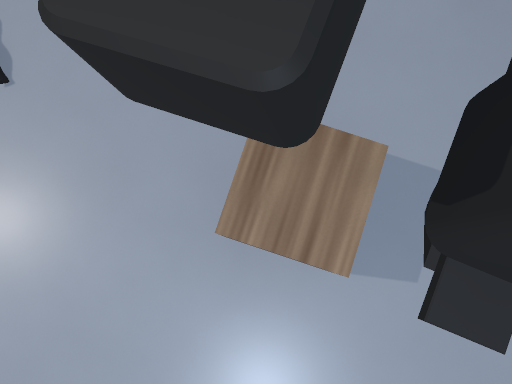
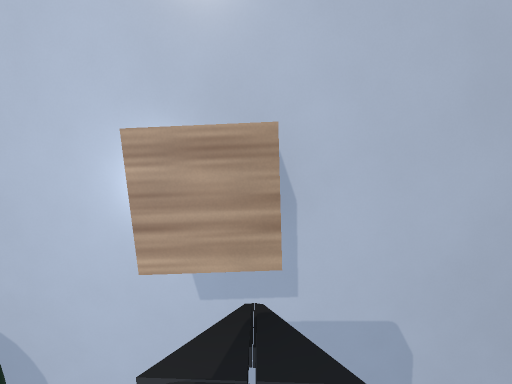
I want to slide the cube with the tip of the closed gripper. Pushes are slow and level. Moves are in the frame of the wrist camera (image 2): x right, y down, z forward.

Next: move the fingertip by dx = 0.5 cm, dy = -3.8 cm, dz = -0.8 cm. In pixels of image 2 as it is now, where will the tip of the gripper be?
(266, 228)

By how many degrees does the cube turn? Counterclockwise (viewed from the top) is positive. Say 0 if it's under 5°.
11
